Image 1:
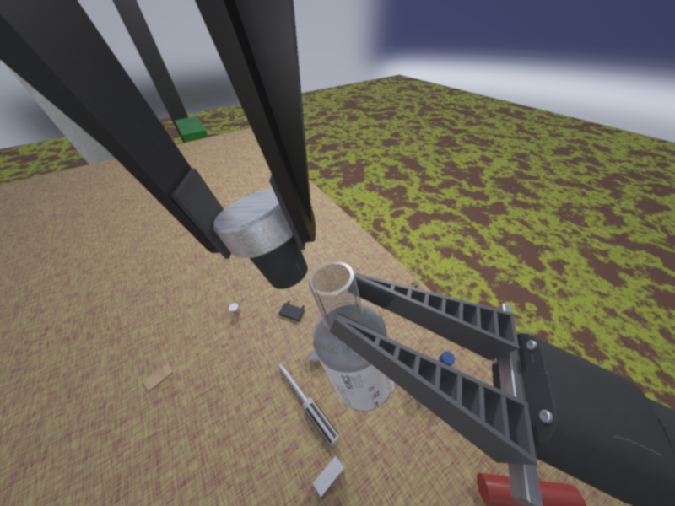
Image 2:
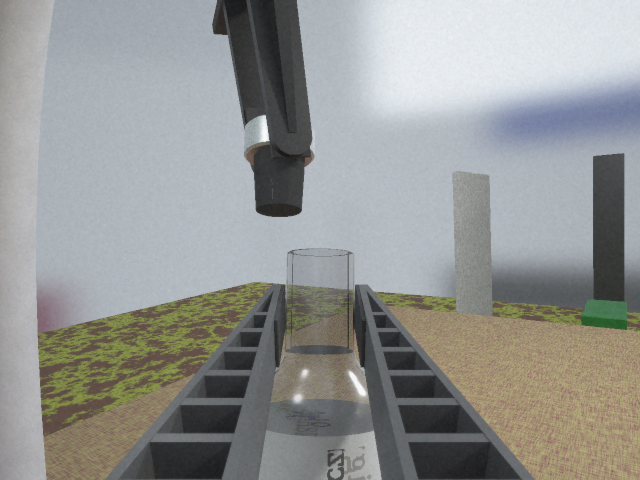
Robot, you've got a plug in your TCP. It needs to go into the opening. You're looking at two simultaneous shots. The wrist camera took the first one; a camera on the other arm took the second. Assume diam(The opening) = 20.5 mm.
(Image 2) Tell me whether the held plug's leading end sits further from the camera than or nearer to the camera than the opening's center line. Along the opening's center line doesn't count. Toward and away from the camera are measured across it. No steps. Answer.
Further

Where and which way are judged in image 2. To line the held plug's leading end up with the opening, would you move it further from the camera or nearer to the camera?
Nearer

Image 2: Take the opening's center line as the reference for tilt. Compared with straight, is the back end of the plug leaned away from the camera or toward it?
Away from the camera

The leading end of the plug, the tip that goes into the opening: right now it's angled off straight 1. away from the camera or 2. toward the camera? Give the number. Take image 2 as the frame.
2
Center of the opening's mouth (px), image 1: (331, 277)
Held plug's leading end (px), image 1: (289, 273)
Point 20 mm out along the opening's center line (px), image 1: (321, 247)
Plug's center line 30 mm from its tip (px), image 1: (255, 217)
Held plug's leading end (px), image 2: (278, 210)
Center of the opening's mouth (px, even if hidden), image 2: (320, 252)
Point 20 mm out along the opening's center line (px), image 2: (321, 199)
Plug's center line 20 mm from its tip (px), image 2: (279, 163)
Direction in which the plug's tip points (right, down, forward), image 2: [0.01, 0.97, -0.23]
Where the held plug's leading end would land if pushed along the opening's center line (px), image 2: (277, 255)
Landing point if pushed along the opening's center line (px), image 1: (301, 298)
